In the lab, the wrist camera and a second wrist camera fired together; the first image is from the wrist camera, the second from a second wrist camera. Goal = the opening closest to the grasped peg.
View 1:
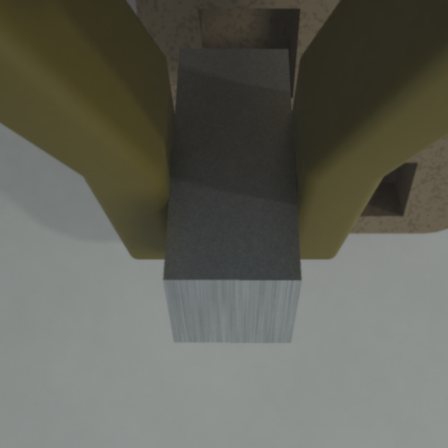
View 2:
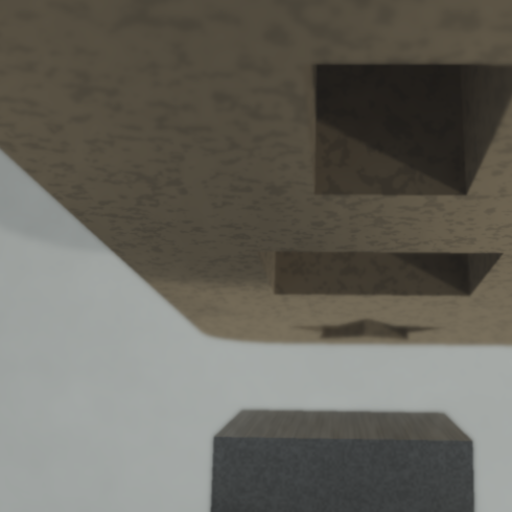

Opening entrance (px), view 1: x=248, y=55
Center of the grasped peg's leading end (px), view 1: x=233, y=91
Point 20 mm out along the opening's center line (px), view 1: x=250, y=126
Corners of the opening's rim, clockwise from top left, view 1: x=197, y=8, x=300, y=8, x=293, y=98, x=201, y=98
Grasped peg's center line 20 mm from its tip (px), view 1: x=233, y=187
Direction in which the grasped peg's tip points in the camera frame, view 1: [0.00, -0.86, 0.51]
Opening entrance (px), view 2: x=375, y=276
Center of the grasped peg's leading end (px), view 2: x=342, y=422
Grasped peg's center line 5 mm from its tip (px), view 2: x=342, y=497
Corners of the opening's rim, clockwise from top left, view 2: x=256, y=251, x=503, y=252, x=470, y=296, x=274, y=294
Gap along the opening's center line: 10.5 mm
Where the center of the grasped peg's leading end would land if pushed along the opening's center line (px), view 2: x=343, y=276
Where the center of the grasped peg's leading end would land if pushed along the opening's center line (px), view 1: x=233, y=56
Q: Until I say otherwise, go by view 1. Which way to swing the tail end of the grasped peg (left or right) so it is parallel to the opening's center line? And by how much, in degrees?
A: 0°
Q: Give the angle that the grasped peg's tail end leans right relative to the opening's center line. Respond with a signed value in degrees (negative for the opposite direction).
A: 0
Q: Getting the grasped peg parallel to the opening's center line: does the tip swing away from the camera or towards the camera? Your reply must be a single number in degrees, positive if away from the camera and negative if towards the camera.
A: 9
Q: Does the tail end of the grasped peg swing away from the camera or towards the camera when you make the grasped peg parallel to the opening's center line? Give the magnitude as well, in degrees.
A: 9° towards
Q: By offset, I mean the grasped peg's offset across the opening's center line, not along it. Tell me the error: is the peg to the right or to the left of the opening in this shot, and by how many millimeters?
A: To the left, 2.4 millimeters
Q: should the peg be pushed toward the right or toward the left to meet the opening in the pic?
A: toward the right
